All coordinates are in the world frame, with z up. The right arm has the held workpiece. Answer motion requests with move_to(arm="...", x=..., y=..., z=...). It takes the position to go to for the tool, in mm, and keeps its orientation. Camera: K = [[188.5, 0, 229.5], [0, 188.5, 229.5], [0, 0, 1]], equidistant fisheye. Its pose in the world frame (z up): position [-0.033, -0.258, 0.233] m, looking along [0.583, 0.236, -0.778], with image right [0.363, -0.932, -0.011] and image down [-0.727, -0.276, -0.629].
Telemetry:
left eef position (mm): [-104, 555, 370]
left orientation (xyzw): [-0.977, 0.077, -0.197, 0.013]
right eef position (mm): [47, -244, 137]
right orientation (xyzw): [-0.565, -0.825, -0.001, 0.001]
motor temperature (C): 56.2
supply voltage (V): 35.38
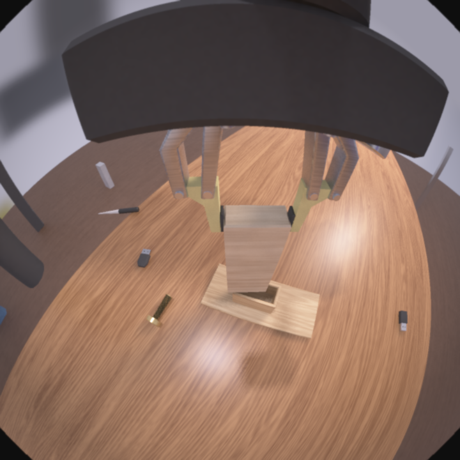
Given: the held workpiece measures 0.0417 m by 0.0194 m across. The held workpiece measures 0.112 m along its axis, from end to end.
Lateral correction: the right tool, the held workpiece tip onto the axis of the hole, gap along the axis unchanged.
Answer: move_to(arm="right", x=45, y=-258, z=137)
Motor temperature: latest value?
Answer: 56.2 C
